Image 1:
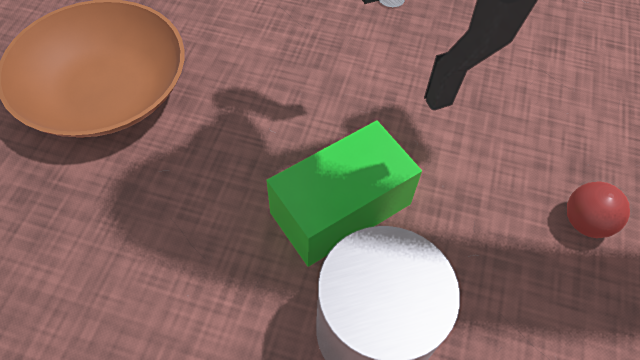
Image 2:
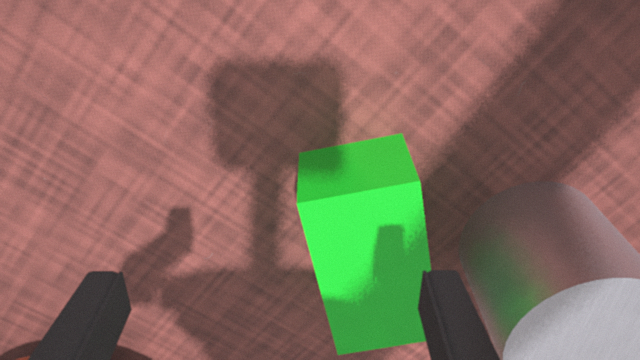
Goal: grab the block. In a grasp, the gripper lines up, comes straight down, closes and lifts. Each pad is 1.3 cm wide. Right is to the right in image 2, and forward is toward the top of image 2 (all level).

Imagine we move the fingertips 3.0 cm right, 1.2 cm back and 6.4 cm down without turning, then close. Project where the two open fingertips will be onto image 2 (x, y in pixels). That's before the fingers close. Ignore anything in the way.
(263, 199) and (462, 198)

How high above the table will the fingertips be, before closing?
3.8 cm

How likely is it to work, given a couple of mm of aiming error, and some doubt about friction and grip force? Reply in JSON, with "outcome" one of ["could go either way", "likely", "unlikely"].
{"outcome": "likely"}

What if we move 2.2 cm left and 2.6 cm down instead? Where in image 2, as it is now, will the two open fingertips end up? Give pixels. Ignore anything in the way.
(80, 233) and (332, 233)

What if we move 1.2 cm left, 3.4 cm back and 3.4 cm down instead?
(141, 296) and (358, 295)

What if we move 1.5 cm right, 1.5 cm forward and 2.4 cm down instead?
(196, 194) and (460, 194)
